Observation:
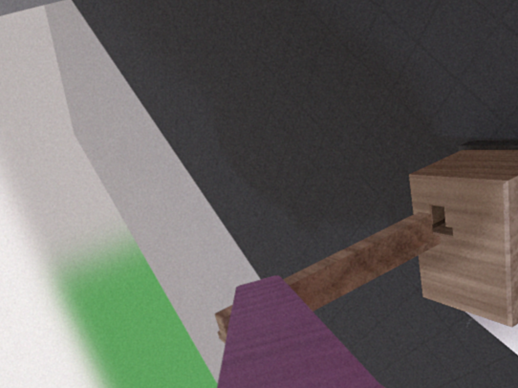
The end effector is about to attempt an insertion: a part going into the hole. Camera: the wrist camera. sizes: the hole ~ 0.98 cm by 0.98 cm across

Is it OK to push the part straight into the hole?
Not yet. Move the part 7.3 mm further from the camera. Then guide it straight in.
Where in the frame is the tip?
[426, 226]
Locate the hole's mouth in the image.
[437, 220]
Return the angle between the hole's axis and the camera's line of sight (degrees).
46°
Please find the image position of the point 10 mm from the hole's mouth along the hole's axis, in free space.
[415, 232]
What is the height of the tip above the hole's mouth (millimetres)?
11.8 mm
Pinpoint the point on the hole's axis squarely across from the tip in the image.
[411, 234]
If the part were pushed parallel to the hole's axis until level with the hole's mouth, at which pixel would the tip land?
[454, 212]
